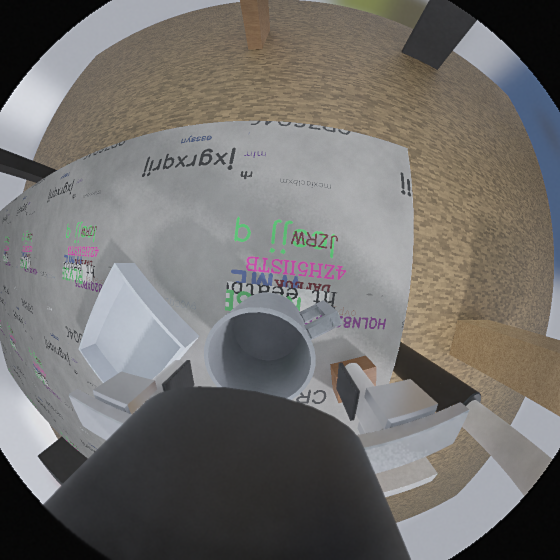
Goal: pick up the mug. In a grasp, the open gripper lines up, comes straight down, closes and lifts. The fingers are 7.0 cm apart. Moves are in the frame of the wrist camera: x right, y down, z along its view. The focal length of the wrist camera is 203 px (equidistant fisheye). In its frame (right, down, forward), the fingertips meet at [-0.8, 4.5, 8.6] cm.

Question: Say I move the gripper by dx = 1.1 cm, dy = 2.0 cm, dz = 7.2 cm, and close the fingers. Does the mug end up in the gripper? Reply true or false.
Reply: true
